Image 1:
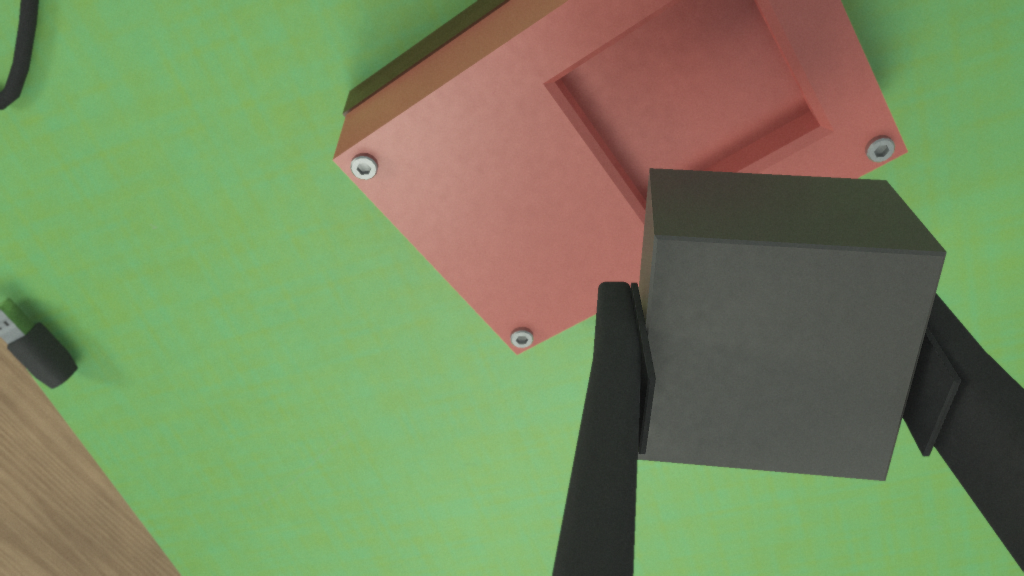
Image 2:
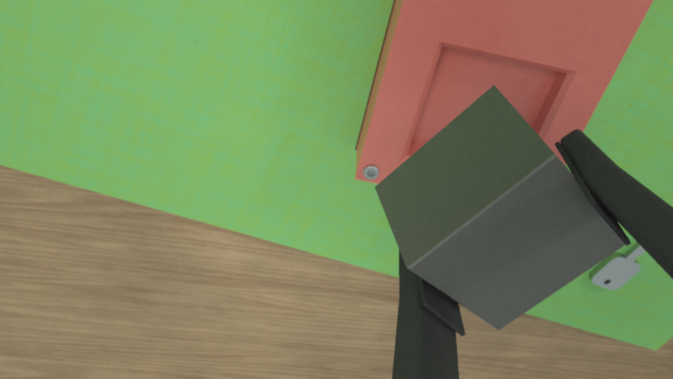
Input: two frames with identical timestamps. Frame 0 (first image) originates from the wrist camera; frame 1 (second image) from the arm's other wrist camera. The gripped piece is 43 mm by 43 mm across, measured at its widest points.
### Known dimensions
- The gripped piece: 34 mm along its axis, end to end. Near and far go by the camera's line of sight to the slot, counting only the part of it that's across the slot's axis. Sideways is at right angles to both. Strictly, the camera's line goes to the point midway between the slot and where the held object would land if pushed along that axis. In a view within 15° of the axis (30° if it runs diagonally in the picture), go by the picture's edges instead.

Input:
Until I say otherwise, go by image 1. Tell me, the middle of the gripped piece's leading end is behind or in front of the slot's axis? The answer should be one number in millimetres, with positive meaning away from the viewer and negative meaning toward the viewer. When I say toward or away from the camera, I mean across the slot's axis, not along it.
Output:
13
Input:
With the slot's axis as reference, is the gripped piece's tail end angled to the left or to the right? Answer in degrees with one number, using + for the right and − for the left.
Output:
-2
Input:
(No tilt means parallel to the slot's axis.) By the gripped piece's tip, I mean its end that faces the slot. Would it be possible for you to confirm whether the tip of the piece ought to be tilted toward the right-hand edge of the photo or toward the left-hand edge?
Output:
It ought to be tilted toward the left-hand edge.
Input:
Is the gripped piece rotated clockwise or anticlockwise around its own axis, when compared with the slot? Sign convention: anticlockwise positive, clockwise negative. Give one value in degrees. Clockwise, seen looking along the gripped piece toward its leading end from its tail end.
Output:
-35
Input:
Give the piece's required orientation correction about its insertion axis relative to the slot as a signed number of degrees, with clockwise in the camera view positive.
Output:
-35°
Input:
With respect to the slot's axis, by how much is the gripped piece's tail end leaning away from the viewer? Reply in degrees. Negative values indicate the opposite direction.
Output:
-14
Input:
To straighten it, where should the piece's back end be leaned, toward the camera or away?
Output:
It should be leaned away from the camera.
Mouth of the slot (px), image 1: [691, 108]
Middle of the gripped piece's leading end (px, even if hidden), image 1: [749, 276]
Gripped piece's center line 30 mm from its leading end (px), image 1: [773, 354]
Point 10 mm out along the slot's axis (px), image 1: [700, 128]
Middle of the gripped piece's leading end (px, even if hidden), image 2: [473, 176]
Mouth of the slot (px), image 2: [483, 119]
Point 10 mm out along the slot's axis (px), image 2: [487, 132]
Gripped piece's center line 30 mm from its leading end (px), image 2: [517, 245]
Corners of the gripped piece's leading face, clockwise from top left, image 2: [376, 185], [492, 86], [564, 167], [457, 248]
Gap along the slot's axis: 49 mm
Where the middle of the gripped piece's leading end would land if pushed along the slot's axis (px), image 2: [454, 103]
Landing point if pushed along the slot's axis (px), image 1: [701, 155]
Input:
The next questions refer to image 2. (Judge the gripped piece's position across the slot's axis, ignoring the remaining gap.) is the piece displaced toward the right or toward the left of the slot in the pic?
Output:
toward the left
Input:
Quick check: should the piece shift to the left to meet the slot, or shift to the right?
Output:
It should shift to the right.
